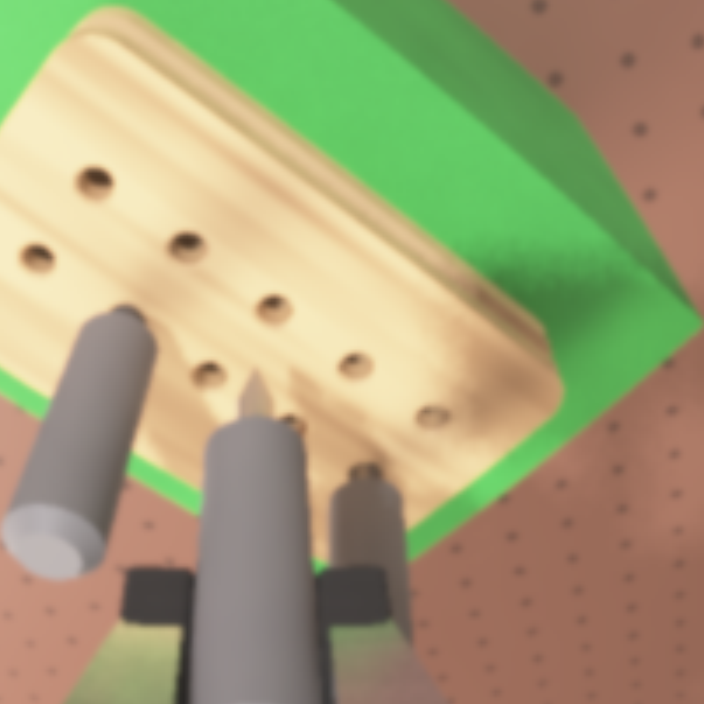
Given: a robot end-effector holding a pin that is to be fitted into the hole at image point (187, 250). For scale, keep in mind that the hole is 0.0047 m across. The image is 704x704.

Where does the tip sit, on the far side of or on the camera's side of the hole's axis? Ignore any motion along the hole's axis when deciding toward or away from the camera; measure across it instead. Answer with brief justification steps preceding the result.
Tip at (255, 368), hole at (187, 250)
Gap along the axis ≈ 12.9 mm
Pushed straight in, it lands at (262, 307)
Its miss has a component of 42.3 px away from the camera
Scale that way ≈ 6.7 px/mm
Offset = 42.3 / 6.7 = 6.3 mm
Answer: Far side
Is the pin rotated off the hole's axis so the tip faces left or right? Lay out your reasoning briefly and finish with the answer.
Tip at (255, 368)
30 mm back along its center line: (255, 565)
If it were straight, that would be at (232, 563)
The difference has a component of 23.4 px right
At about 10.95 px/mm, that's 23.4 / 10.95 = 2.1 mm
Its tail end leans asin(2.1 / 30) = 4° that way, so its tip points left
Answer: Left
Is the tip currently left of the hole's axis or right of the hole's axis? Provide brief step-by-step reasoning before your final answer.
Tip at (255, 368), hole at (187, 250)
Gap along the axis ≈ 12.9 mm
Pushed straight in, it lands at (262, 307)
Its miss has a component of 84.6 px right
Scale that way ≈ 7.91 px/mm
Offset = 84.6 / 7.91 = 10.7 mm
Answer: Right
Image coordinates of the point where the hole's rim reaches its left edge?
(168, 246)
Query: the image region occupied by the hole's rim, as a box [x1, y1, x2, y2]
[168, 233, 206, 266]
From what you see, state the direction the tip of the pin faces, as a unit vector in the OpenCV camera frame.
[0.00, -0.46, 0.89]
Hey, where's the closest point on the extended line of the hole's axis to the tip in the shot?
(172, 307)
